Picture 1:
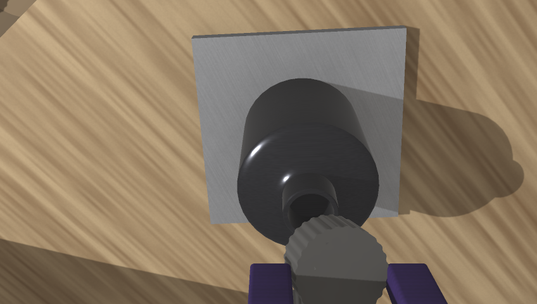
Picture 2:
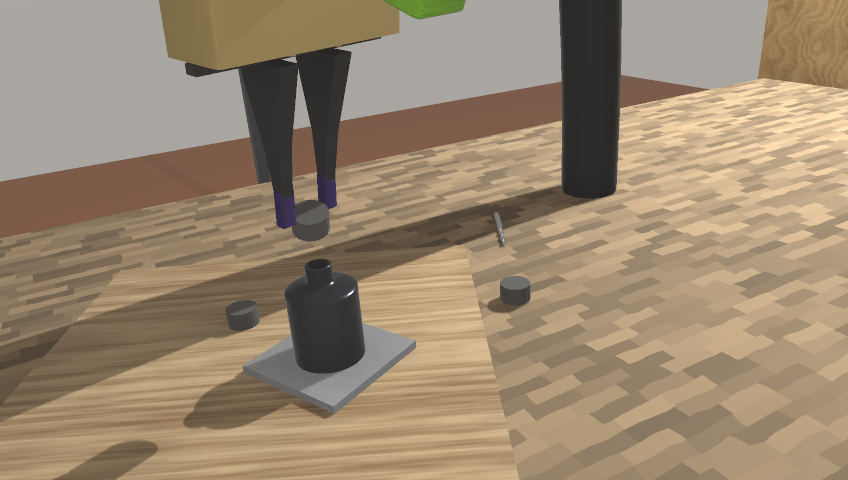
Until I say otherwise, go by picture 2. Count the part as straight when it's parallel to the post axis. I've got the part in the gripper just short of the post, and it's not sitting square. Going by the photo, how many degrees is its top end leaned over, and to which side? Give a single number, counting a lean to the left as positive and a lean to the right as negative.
-2.7°
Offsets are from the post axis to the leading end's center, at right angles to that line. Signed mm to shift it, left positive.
-1.0 mm
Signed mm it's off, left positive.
1.0 mm
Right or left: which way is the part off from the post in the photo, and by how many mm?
Left, 1.0 mm
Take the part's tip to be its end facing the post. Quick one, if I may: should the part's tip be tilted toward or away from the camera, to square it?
Toward
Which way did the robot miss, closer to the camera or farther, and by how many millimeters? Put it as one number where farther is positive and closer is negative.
-3.0 mm
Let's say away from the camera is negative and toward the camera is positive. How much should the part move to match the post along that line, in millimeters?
-3.0 mm
